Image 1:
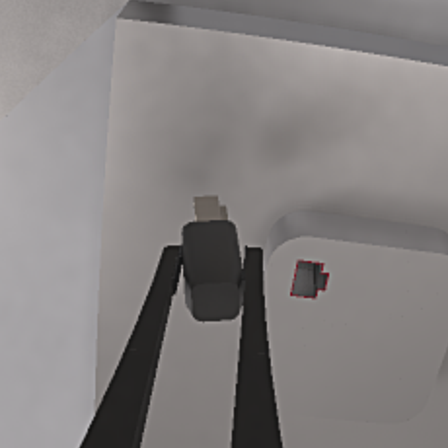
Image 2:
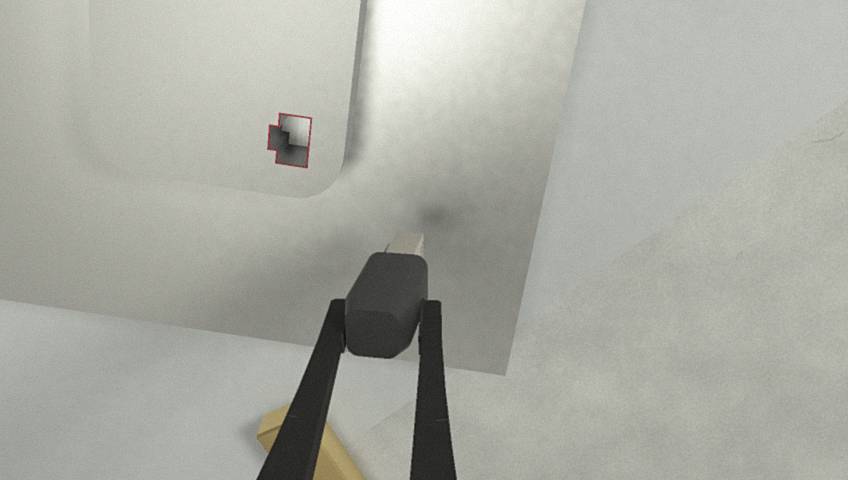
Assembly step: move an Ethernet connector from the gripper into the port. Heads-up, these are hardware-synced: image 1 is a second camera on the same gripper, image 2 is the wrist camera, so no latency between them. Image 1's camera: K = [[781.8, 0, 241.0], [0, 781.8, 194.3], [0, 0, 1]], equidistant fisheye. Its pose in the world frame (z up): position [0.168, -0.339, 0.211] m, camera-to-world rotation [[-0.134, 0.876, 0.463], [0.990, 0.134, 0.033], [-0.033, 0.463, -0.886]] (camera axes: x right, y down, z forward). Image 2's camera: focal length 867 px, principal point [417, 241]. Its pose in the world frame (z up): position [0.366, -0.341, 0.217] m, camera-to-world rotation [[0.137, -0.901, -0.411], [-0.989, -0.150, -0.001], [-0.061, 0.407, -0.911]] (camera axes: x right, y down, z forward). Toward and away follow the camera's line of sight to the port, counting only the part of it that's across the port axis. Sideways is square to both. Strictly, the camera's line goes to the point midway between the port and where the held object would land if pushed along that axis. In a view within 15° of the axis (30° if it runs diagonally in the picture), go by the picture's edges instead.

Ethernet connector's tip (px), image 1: [206, 214]
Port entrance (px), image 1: [307, 279]
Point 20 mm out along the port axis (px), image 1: [309, 319]
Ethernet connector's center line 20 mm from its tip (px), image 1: [210, 252]
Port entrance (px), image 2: [293, 140]
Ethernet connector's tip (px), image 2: [410, 253]
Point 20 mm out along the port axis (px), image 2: [276, 167]
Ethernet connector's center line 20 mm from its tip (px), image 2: [393, 288]
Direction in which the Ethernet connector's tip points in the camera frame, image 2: [0.18, -0.39, 0.90]
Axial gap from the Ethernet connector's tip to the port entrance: 7.4 mm
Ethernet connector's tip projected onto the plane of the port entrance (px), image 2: [412, 241]
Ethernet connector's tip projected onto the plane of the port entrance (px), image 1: [208, 201]

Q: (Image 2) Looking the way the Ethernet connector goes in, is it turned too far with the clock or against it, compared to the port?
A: Against it

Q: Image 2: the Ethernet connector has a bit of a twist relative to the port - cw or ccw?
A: ccw

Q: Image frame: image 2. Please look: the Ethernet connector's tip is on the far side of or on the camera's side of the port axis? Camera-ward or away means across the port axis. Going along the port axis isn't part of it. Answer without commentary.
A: Far side

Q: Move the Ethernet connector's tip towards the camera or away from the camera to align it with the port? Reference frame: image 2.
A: Towards

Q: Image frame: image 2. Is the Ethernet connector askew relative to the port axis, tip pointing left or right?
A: Right

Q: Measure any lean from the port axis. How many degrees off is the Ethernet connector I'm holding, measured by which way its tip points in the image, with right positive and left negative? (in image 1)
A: -7.0°

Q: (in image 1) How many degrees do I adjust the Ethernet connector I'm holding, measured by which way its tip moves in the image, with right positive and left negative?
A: 7.0°
